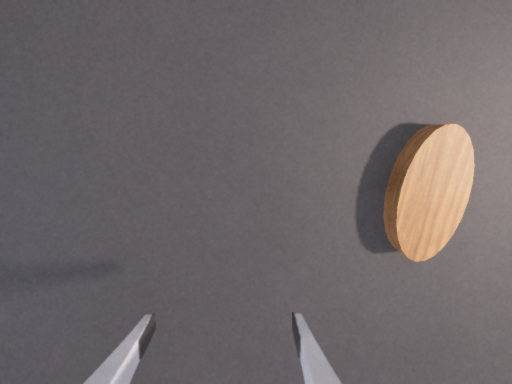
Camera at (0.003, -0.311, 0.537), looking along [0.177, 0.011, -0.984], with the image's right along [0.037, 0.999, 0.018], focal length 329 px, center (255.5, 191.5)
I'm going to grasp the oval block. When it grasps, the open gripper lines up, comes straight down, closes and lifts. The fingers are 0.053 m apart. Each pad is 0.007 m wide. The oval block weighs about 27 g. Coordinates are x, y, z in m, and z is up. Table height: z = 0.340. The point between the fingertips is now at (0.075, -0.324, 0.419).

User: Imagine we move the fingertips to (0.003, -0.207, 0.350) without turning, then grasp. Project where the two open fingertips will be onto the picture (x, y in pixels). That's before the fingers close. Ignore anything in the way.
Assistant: (387, 125) and (480, 125)

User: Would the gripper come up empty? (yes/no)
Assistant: yes
